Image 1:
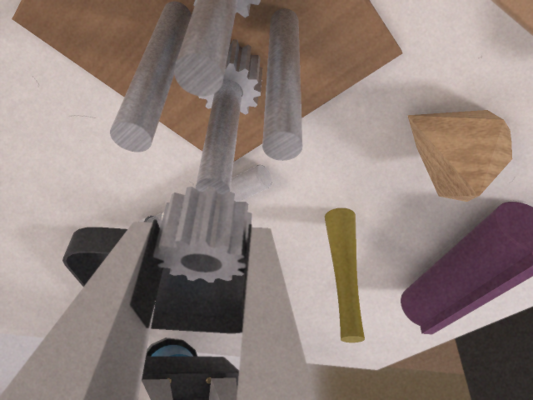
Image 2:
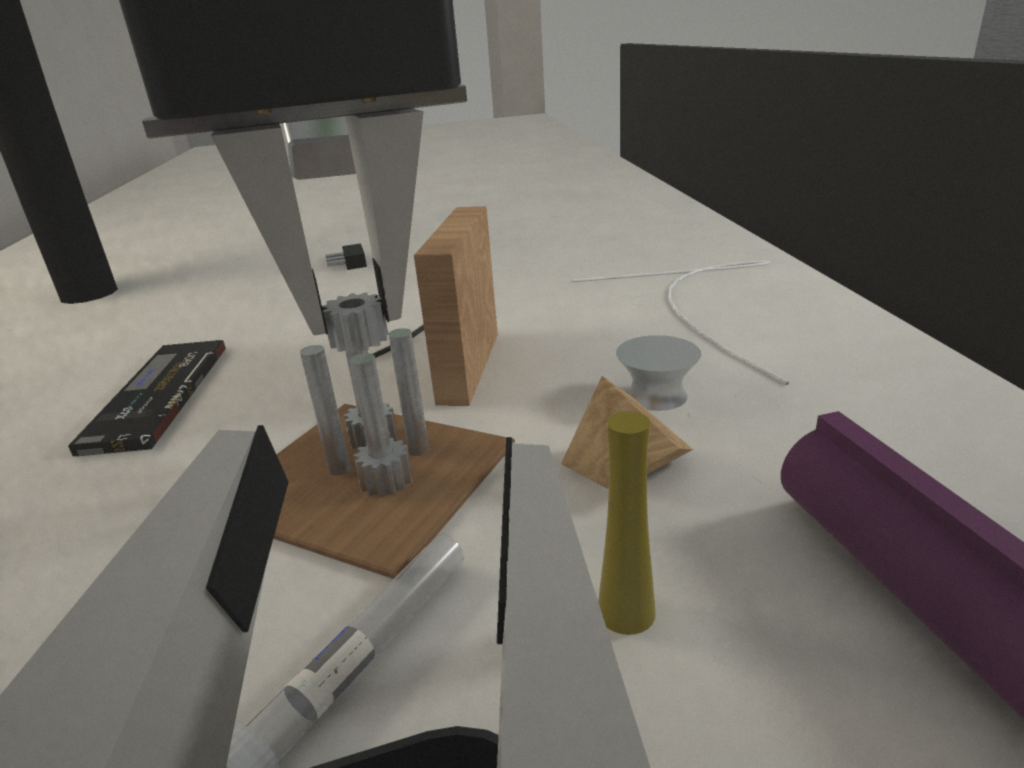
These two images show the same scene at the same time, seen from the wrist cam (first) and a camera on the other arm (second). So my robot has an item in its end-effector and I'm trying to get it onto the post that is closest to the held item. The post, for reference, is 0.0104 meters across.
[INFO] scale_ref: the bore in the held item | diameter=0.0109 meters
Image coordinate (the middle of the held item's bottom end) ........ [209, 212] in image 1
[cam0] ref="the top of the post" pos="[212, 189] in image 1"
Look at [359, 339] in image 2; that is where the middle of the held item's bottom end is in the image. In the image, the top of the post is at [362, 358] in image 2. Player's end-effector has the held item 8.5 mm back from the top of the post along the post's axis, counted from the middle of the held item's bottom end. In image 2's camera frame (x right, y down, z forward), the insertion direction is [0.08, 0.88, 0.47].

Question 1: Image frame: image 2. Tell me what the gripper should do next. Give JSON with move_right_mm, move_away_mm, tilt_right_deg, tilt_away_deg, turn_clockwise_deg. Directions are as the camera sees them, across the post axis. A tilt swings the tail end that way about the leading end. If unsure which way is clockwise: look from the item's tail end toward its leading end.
{"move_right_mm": -0.2, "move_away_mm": 0.0, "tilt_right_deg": 0, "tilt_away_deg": 0, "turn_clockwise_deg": 0}
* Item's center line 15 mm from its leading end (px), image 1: [202, 259]
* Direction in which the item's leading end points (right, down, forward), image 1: [0.04, -0.81, 0.59]
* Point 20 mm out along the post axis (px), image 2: [353, 314]
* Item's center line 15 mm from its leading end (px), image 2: [352, 306]
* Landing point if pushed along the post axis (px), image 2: [362, 358]
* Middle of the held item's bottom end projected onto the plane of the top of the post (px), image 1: [213, 189]
